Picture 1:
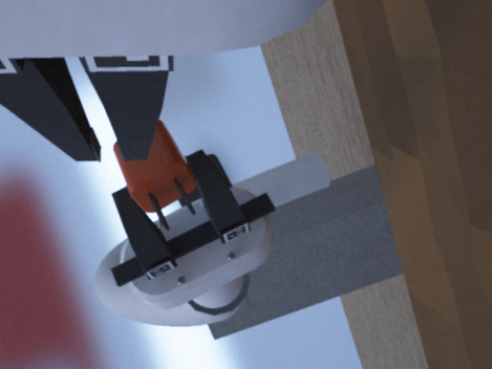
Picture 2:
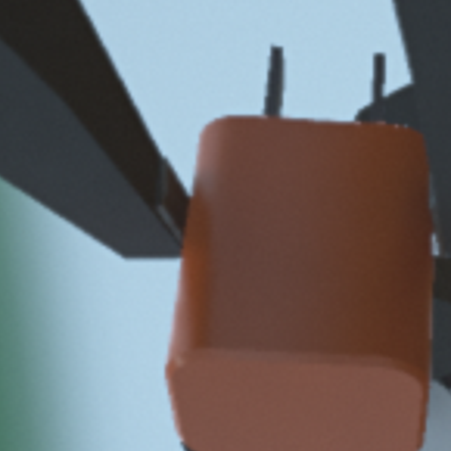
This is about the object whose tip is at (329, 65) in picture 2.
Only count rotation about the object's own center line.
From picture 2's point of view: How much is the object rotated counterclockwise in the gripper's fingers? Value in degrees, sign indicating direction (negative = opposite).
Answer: -7
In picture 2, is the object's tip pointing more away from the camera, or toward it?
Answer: away
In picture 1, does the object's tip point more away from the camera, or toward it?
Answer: toward
